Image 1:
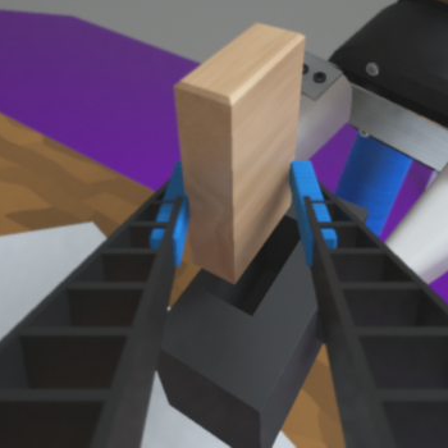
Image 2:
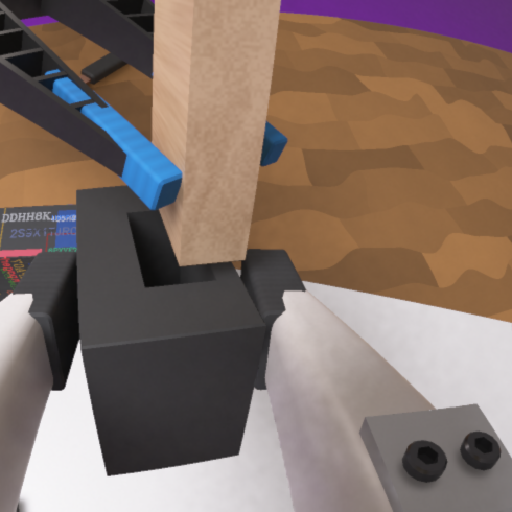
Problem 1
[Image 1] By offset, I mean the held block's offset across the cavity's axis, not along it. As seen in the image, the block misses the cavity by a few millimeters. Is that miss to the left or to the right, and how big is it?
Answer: To the left, 4.2 mm
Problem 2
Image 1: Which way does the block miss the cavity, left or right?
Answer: left
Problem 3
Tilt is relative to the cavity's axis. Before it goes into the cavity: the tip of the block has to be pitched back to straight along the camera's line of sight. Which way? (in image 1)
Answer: Away from the lens
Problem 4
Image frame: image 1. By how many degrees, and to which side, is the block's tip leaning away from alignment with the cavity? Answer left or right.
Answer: 2 degrees, left
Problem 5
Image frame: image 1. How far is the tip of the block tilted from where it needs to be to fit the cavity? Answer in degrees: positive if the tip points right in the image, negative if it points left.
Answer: -2°
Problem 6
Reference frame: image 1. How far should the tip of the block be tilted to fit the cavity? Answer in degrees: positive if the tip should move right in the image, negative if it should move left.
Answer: +2°
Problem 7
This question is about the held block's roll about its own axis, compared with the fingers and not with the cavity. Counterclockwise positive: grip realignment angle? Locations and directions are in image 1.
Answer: +31°
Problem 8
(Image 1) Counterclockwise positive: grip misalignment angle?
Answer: -31°
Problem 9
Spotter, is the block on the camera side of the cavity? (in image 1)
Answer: No
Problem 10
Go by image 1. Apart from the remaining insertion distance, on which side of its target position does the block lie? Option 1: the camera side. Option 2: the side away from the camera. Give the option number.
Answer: 2
